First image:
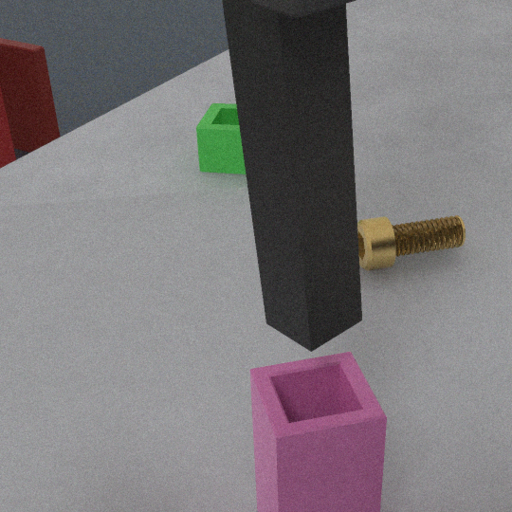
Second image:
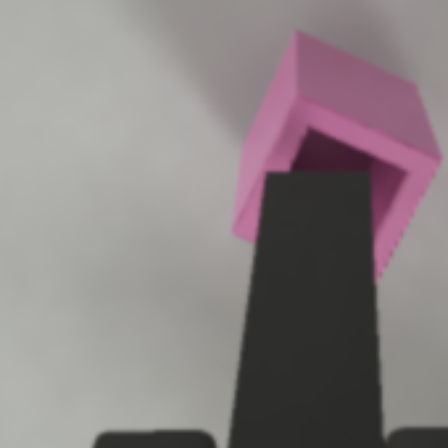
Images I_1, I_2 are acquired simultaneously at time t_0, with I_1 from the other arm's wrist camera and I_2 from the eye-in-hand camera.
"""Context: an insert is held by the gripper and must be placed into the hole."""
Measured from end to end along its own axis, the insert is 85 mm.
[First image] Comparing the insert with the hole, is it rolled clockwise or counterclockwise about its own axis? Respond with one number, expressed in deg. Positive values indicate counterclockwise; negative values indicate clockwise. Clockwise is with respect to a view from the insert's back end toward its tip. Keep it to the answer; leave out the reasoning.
26
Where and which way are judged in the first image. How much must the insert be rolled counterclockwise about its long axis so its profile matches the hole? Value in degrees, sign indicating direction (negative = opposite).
-26
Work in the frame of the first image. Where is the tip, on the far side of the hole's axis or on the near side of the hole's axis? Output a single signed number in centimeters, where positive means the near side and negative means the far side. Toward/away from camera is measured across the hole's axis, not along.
-0.30
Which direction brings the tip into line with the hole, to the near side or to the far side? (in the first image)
near side
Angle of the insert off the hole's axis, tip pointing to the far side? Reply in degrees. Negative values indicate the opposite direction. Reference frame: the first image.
1
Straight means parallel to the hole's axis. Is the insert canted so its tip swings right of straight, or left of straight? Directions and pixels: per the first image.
Right
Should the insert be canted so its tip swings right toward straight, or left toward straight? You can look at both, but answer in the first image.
Left
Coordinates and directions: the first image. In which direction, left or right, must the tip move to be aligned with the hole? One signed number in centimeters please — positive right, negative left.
0.04
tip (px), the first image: (313, 322)
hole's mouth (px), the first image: (315, 390)
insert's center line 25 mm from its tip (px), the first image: (302, 196)
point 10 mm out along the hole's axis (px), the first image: (315, 347)
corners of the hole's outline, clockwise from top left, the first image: (270, 374), (340, 362), (363, 407), (289, 421)
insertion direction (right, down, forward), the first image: [0.05, 0.79, 0.61]
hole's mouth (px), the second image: (335, 198)
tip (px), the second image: (317, 220)
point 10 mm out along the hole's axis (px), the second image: (338, 224)
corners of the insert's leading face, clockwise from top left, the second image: (265, 171), (370, 171), (368, 266), (267, 266)
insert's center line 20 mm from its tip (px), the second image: (314, 297)
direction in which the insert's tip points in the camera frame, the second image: [0.05, -0.51, 0.86]
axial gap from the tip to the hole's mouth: 1.34 cm
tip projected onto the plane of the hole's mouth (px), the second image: (315, 185)
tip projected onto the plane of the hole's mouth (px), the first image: (313, 380)
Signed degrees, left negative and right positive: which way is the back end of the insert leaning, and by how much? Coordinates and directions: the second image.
-2°
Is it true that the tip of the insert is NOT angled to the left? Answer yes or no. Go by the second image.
yes
